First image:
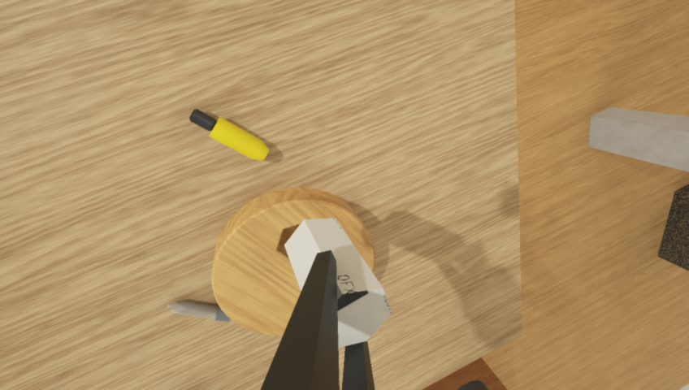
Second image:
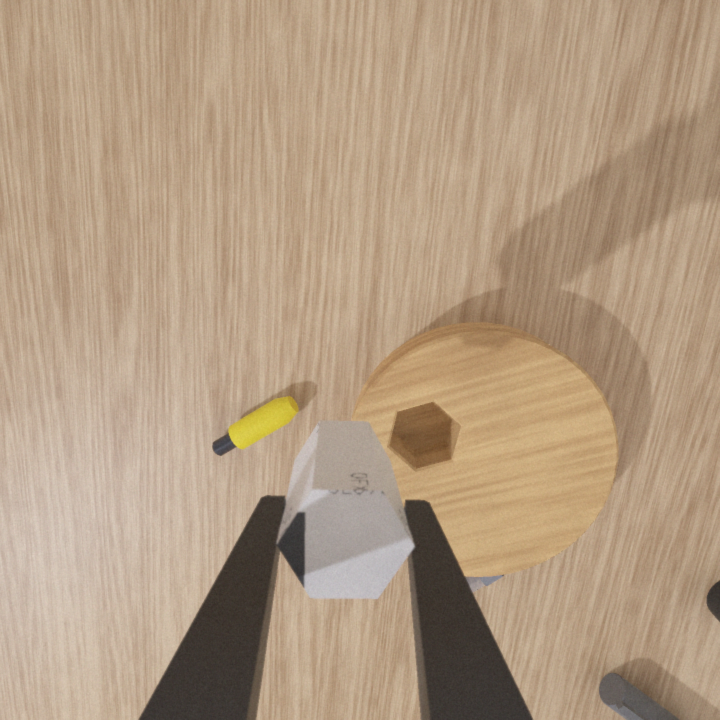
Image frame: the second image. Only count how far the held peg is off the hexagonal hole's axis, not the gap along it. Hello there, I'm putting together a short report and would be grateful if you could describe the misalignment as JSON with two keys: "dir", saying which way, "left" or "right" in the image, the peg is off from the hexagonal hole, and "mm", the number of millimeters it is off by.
{"dir": "left", "mm": 32}
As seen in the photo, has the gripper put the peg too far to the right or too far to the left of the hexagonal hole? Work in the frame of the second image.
It has put it too far to the left.
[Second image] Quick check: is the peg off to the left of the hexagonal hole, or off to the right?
It's off to the left.
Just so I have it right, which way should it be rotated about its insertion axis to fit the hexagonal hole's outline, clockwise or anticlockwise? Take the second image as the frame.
Anticlockwise
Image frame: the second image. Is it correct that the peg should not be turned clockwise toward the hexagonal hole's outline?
Yes
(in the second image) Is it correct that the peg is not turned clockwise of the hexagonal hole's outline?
No
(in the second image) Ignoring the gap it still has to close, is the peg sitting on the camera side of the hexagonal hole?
Yes
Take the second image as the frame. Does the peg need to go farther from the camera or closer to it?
Farther from the camera, by 14 mm.
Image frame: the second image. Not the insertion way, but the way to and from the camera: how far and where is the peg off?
14 mm too close to the camera
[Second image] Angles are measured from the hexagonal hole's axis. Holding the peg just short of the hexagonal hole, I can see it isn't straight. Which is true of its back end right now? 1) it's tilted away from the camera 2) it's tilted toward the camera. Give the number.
2
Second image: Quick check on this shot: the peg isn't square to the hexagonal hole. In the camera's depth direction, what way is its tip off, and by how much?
Away from the camera, 2°
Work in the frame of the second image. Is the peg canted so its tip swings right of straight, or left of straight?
Left
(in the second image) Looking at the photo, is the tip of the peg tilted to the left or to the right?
To the left.
